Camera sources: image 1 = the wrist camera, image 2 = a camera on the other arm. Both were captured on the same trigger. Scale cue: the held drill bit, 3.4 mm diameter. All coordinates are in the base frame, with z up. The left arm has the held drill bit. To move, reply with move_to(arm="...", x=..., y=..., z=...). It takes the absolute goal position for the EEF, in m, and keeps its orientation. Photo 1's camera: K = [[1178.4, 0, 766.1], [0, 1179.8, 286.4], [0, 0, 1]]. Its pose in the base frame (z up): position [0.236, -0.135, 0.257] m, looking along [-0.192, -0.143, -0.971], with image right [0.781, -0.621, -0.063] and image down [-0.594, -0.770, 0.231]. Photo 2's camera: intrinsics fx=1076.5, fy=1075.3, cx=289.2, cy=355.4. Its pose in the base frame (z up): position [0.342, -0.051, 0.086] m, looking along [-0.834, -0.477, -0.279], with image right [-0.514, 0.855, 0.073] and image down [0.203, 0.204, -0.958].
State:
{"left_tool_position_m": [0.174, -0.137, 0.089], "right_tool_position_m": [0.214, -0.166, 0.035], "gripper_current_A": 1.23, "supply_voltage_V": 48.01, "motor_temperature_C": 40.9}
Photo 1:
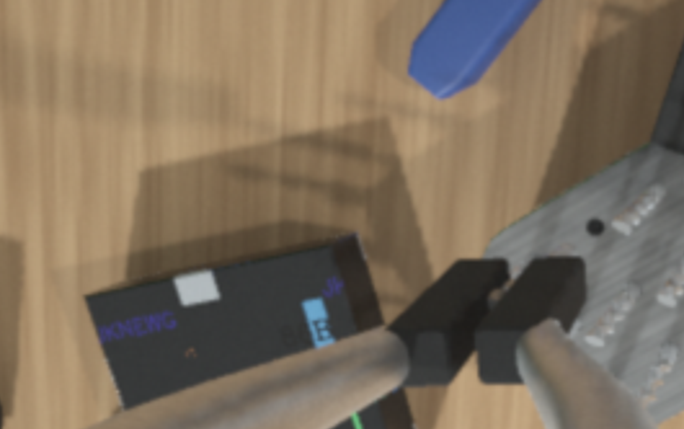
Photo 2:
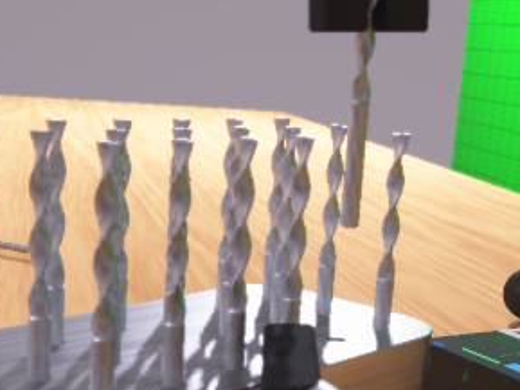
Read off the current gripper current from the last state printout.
1.23 A
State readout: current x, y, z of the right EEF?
[0.214, -0.166, 0.035]
